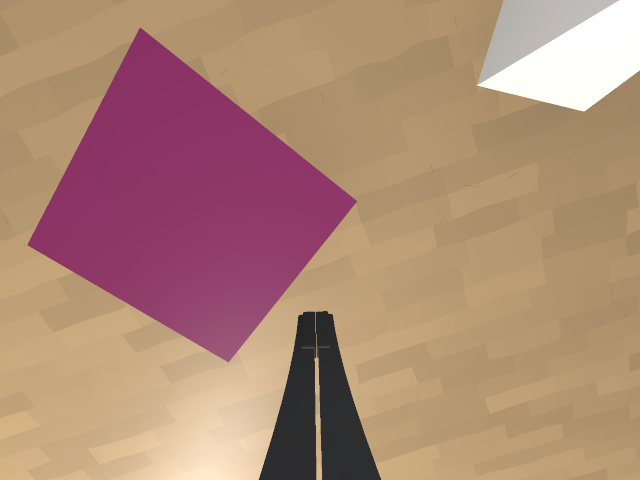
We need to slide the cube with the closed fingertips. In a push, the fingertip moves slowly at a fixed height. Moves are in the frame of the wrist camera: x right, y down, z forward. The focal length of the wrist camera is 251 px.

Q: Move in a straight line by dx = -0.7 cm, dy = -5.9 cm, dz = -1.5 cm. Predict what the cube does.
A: It slides, and turns counterclockwise by about 30° (seen from above).

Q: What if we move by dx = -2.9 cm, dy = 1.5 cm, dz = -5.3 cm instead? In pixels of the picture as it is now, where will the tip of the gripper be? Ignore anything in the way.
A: [193, 443]

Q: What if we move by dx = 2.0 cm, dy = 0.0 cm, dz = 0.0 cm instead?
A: [360, 317]

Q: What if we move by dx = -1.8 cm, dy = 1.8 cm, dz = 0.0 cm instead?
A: [276, 356]

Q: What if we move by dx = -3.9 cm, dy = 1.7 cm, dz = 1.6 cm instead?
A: [241, 339]

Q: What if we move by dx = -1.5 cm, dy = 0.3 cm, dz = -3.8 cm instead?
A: [265, 366]
